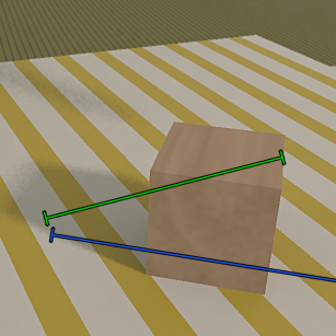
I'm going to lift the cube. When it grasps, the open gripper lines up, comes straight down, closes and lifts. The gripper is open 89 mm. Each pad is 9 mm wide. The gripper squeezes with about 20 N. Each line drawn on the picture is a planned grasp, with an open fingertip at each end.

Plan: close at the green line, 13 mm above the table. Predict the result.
It slips out as the fingers close.
